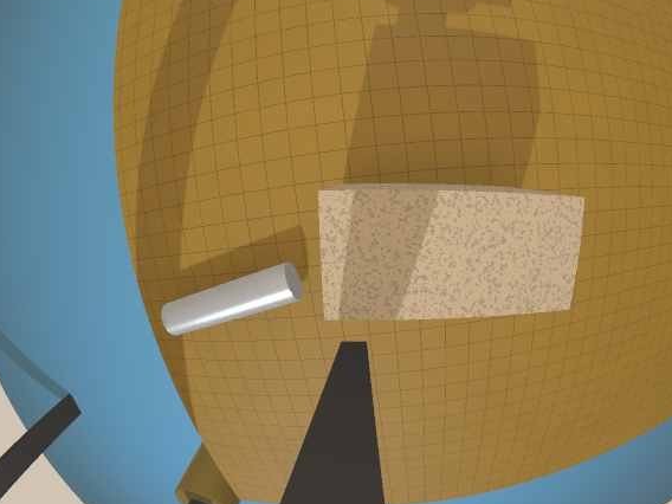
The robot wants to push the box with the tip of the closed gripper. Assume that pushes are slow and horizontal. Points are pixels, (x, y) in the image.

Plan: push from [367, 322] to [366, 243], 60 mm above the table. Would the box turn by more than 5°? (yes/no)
yes
